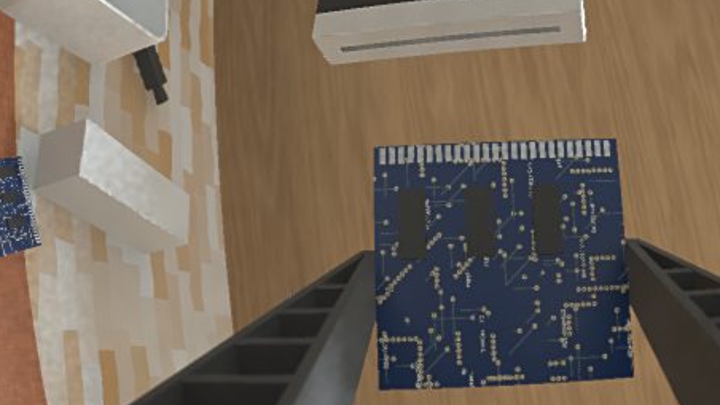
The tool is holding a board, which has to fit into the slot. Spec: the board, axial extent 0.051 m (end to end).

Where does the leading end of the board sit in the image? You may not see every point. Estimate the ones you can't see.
[495, 142]

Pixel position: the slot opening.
[446, 38]

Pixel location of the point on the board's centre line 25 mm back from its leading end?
[501, 258]

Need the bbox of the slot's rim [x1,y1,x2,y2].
[340, 26, 560, 52]

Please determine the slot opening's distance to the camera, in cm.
16.8 cm

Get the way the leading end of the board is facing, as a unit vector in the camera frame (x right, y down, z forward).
[-0.05, -0.98, 0.19]

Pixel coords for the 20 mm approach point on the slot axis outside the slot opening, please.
[442, 113]

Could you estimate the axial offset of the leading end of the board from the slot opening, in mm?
27.7

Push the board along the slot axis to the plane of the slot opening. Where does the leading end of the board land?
[497, 34]

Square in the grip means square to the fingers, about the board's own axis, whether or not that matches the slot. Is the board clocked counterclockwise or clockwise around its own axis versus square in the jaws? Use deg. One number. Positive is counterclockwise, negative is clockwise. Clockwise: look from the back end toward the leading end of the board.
-1

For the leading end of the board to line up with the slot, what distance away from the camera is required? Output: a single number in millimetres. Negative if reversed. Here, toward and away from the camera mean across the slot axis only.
2.2

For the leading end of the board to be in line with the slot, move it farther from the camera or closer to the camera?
farther

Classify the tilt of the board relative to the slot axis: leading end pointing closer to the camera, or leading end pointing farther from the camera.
closer

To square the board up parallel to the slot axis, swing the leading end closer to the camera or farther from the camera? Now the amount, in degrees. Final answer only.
8 degrees farther

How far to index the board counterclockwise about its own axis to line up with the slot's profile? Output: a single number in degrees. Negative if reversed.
12

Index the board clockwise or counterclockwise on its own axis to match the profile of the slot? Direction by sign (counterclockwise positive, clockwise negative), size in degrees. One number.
12

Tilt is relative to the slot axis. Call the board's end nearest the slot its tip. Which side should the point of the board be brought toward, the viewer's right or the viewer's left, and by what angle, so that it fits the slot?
The viewer's right, 4°
